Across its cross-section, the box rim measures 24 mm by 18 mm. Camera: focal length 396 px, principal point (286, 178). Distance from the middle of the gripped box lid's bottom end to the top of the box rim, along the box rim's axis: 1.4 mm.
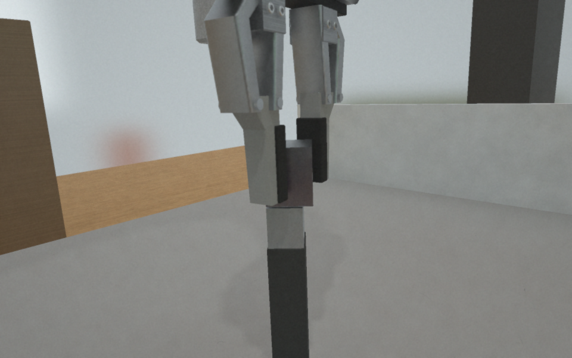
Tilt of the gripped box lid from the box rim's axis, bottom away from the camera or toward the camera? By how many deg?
0°
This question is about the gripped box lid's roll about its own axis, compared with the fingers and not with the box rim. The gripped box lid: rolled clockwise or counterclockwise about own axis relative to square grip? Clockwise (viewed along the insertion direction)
Counterclockwise
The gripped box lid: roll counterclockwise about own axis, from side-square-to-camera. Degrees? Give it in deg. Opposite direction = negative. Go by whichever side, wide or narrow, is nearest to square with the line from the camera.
-4
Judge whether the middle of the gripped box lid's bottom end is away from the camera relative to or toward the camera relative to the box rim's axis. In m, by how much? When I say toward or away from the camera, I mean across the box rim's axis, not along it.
0.000 m
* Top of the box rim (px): (285, 201)
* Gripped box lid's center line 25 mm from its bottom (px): (289, 151)
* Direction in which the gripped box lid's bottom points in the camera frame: [0.04, 0.98, 0.22]
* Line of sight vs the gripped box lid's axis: 74°
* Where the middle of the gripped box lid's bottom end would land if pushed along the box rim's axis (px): (291, 201)
